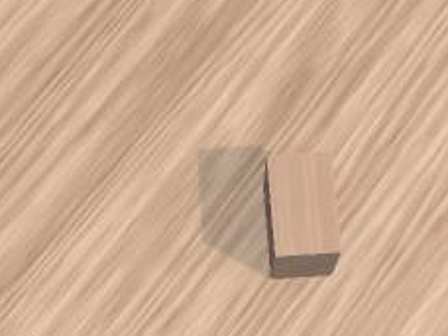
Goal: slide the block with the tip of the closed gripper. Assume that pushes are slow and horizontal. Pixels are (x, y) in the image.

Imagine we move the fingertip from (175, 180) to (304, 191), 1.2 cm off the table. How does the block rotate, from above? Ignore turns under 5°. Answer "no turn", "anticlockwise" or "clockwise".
clockwise
